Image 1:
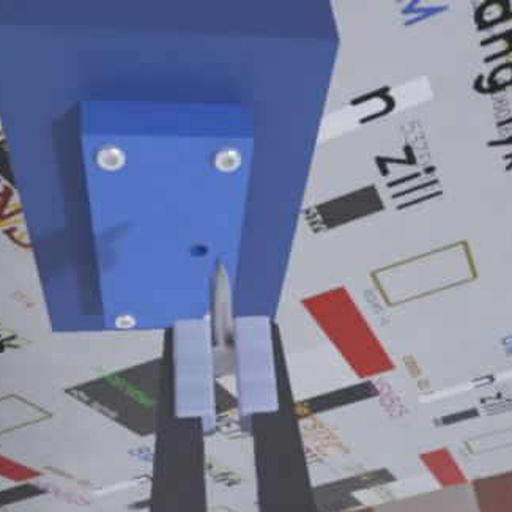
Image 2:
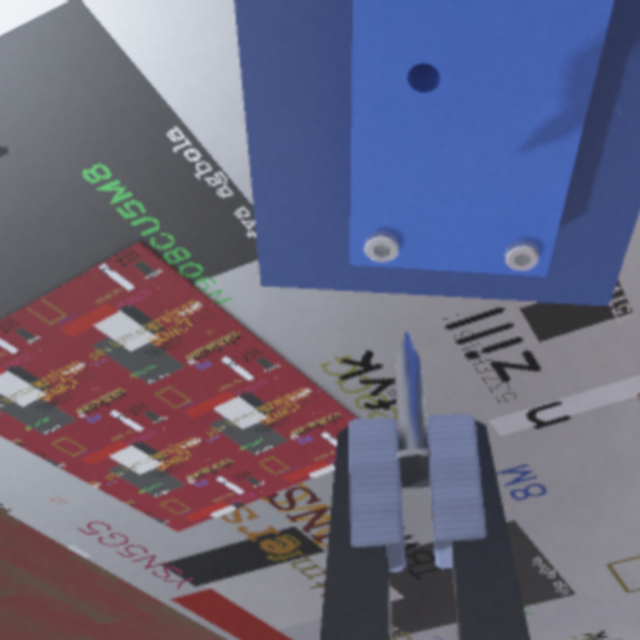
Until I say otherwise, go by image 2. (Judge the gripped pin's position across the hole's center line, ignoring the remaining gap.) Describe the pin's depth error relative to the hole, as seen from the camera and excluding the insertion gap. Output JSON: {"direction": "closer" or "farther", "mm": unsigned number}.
{"direction": "farther", "mm": 28.6}
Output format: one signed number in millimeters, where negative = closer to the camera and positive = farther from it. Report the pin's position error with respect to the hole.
28.6
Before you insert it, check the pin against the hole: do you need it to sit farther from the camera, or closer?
Closer
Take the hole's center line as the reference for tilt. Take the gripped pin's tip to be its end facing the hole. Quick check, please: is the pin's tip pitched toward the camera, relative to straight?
Yes
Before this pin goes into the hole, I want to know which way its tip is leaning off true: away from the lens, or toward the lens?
Toward the lens
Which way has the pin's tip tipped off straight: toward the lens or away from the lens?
Toward the lens, by 2°.
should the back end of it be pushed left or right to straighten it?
left
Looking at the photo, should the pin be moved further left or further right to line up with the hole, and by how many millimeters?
Further right, 3.4 mm
